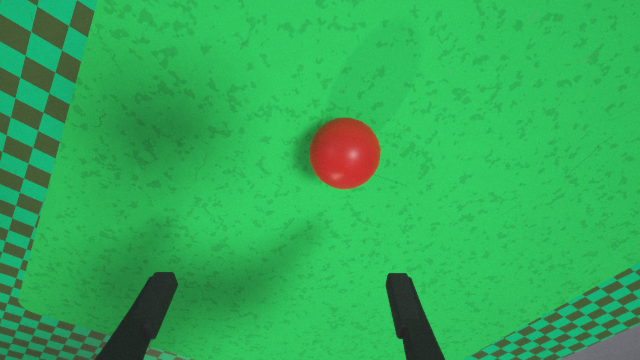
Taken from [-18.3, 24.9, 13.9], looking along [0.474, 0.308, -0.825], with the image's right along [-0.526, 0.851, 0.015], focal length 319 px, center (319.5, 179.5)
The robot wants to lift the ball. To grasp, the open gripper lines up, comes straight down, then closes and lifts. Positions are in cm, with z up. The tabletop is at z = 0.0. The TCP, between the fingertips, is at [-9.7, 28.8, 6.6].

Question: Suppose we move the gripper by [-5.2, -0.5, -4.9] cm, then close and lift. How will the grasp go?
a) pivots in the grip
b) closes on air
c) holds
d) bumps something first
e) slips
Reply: b

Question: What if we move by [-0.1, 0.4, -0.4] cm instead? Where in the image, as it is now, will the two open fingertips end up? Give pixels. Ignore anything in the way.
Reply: [192, 271] and [394, 272]

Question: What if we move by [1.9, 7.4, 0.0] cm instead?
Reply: [325, 355] and [487, 355]

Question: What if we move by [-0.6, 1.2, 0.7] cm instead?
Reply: [211, 298] and [429, 298]
